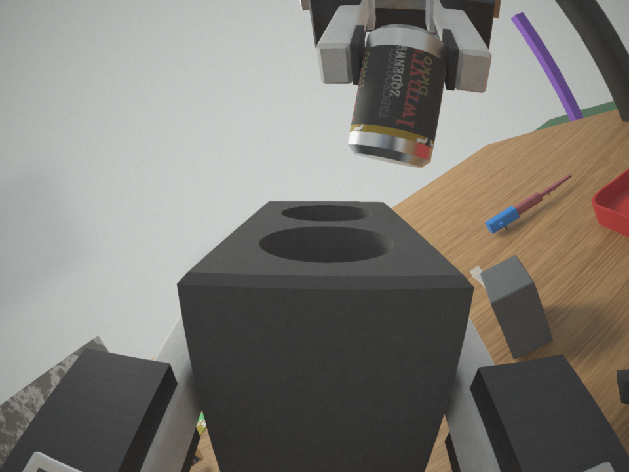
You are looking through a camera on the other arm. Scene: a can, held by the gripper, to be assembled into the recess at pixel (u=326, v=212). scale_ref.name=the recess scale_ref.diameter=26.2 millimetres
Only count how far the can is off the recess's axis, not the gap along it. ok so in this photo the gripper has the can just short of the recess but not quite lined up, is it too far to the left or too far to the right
too far to the right
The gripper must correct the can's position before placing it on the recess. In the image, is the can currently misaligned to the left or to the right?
To the right
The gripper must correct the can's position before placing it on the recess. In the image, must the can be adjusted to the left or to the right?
To the left
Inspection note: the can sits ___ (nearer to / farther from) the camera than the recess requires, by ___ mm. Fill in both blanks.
Nearer to, 6.2 mm
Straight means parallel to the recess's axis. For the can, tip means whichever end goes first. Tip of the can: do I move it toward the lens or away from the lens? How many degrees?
Away from the lens, 3.0°
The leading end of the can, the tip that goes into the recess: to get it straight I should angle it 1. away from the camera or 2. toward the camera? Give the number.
1
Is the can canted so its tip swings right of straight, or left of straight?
Left
